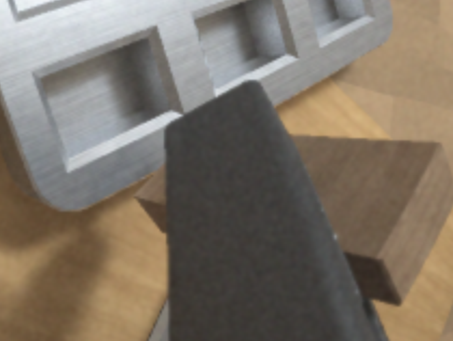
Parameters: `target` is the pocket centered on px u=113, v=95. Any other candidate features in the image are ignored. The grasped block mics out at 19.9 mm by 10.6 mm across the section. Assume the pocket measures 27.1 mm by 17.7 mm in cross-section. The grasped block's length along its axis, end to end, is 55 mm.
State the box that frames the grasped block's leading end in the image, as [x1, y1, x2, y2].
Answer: [134, 131, 218, 229]
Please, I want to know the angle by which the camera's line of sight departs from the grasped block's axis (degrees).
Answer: 37°
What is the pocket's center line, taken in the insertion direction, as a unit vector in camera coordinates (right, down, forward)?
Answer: [-0.54, 0.02, 0.84]
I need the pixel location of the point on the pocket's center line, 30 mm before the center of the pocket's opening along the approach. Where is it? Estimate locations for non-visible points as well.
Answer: (200, 96)
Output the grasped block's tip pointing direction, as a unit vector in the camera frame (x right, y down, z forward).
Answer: [-0.56, 0.03, 0.83]
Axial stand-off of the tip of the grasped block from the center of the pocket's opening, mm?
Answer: 11.5 mm
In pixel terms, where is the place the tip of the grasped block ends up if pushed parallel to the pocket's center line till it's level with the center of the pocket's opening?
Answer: (148, 172)
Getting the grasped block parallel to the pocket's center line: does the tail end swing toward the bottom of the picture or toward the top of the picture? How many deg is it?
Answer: Down, 1°
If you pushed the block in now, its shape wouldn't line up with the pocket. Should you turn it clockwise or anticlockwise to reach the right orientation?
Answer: Turn it clockwise.
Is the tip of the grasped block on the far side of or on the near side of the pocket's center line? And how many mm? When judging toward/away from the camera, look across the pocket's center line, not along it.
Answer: Far side, 11.2 mm
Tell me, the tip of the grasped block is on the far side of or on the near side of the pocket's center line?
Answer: Far side
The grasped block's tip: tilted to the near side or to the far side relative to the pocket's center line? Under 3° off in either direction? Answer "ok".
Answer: ok
